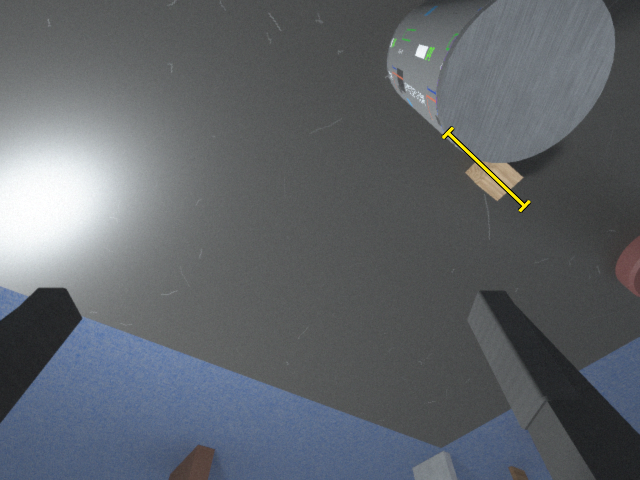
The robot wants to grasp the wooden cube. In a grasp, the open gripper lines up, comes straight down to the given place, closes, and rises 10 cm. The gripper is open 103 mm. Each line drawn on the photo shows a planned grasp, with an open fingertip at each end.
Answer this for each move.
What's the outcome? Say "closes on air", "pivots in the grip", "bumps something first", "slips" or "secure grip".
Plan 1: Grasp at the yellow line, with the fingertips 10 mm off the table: secure grip
